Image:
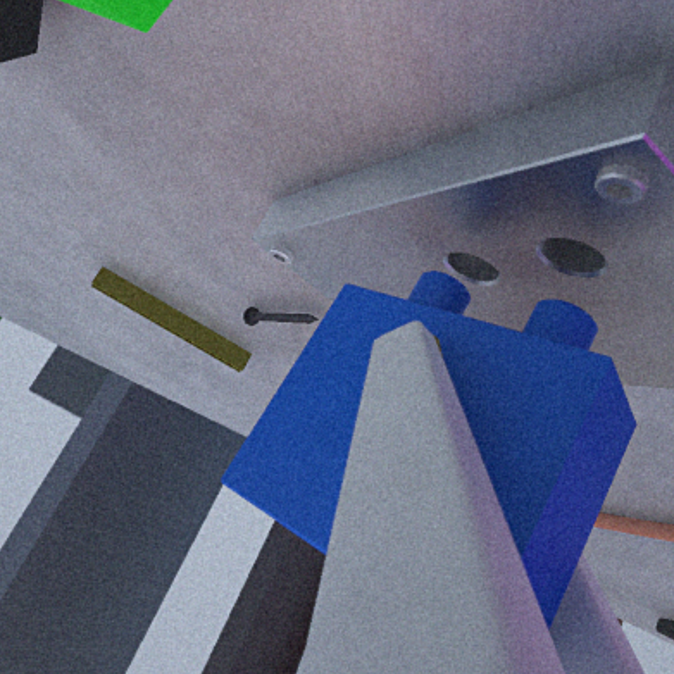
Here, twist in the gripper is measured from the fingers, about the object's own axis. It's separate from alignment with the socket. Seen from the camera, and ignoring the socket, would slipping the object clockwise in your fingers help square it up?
No
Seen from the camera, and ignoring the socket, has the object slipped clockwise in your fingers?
Yes
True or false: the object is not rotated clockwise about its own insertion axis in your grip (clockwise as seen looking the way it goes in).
False
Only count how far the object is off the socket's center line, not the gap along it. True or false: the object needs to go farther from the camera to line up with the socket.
True
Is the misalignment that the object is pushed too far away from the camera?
No
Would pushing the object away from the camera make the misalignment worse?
No
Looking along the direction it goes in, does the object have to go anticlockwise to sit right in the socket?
Yes
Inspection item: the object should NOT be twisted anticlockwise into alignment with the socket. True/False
False
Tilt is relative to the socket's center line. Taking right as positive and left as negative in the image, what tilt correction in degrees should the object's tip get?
-6°
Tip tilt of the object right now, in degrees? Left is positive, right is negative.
-6°
